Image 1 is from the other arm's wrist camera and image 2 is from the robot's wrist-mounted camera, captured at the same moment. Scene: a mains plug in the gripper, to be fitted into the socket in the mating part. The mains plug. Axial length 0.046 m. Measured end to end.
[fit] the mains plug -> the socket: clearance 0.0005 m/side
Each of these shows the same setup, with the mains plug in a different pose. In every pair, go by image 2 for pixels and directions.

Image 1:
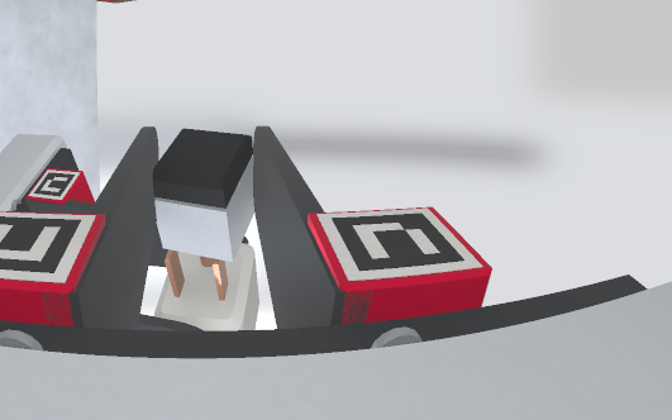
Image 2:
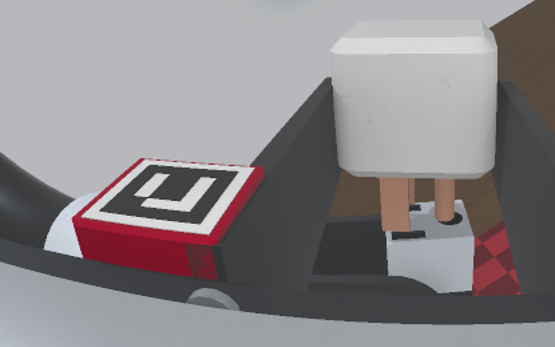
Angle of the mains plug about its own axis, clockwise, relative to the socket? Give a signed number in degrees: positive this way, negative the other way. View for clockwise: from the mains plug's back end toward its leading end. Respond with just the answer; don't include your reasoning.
10
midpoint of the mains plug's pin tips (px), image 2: (420, 217)
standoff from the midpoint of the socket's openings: 3 mm

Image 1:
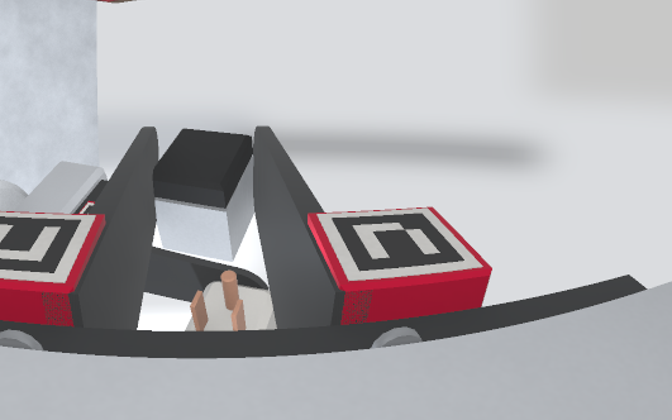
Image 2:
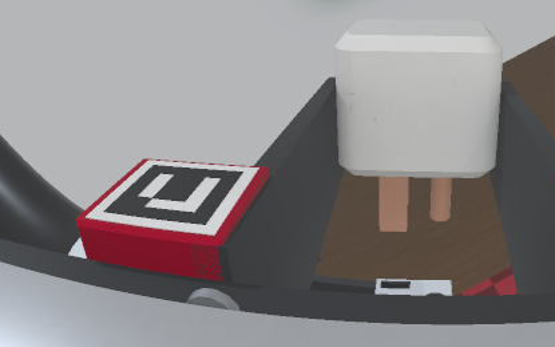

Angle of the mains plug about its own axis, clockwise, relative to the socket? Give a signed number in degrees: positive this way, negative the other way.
0
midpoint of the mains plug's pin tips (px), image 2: (415, 217)
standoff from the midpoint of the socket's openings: 26 mm

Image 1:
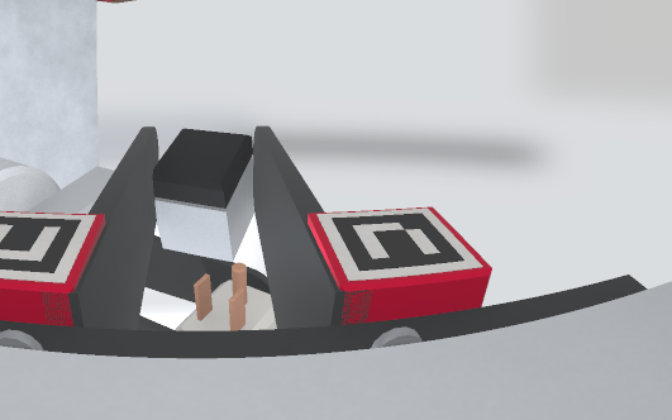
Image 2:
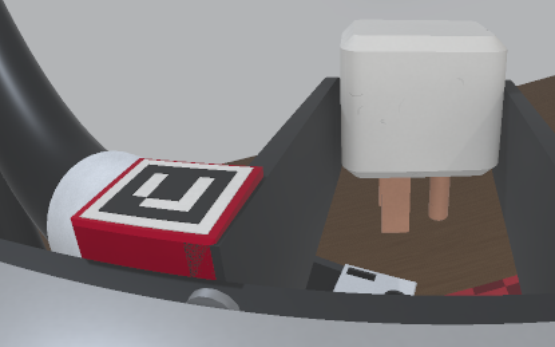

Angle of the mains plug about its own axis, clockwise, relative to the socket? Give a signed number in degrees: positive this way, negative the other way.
-14
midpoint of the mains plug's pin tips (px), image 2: (414, 217)
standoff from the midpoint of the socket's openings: 26 mm
